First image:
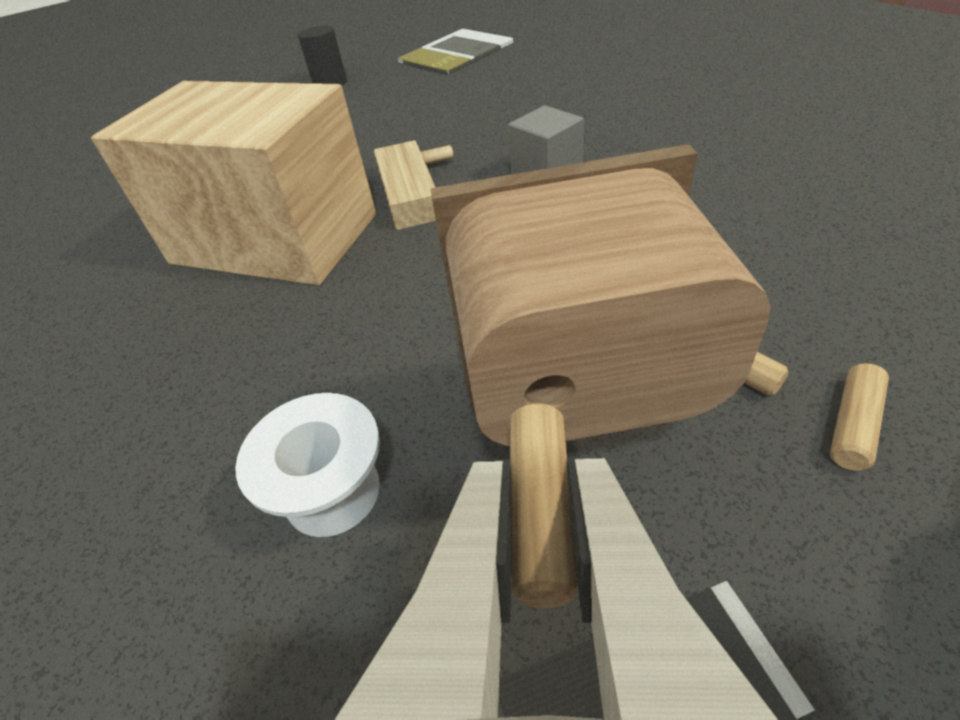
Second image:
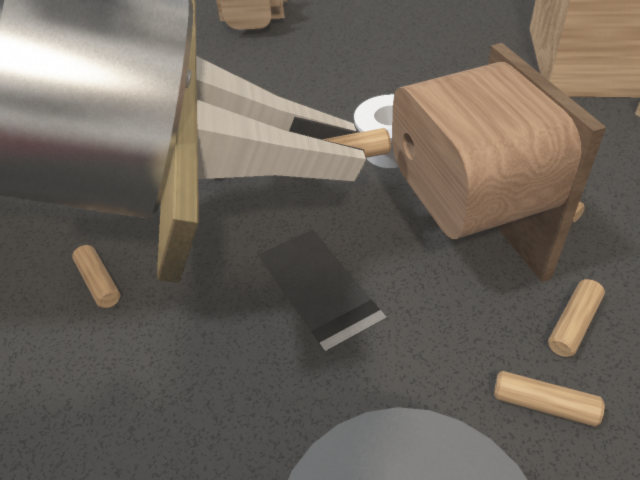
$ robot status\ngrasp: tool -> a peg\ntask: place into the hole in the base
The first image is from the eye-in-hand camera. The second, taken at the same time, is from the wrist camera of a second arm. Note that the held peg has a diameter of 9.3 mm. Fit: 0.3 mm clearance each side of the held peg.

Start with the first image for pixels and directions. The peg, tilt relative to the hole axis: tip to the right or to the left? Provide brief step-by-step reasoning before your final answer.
Tip at (536, 415)
30 mm back along its center line: (544, 587)
If it were straight, that would be at (582, 579)
The difference has a component of 38.6 px to the left
At about 7.04 px/mm, that's 38.6 / 7.04 = 5.5 mm
Its back end leans asin(5.5 / 30) = 11° that way, so its tip points to the right
Answer: right
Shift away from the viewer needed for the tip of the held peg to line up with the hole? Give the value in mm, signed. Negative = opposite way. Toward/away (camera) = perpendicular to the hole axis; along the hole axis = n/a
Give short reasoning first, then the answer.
The first image: tip at (536, 415), hole at (549, 393)
The second image: tip at (388, 140), hole at (408, 146)
Let g be the gap along the axis, d the offset away from the first image's camera, and s the offset to the right in the first image
s ≈ -3.5 mm
In the first image it looks 3.1 mm out along the axis: 0.78 g + 0.63 d + 0.01 s = 3.1
In the second image it looks -4.0 mm across the axis (down is positive): 0.85 d + 0.53 s = -4.0
Solving: g = 6.1 mm, d = -2.5 mm
Answer: 2.5
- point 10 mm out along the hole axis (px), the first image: (562, 435)
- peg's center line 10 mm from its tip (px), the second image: (361, 145)
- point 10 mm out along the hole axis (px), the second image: (383, 153)
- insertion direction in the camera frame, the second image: [0.94, -0.28, 0.18]
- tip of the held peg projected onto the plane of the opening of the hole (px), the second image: (404, 135)
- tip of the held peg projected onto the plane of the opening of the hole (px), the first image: (529, 389)
